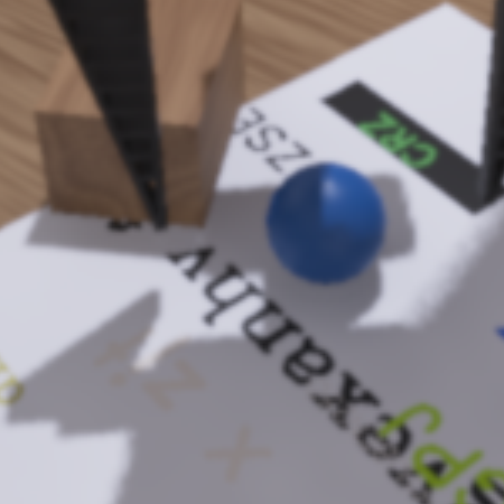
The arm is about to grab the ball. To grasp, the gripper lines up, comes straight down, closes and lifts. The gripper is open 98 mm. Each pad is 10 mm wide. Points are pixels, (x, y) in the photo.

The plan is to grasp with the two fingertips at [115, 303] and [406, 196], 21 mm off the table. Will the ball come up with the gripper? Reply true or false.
true
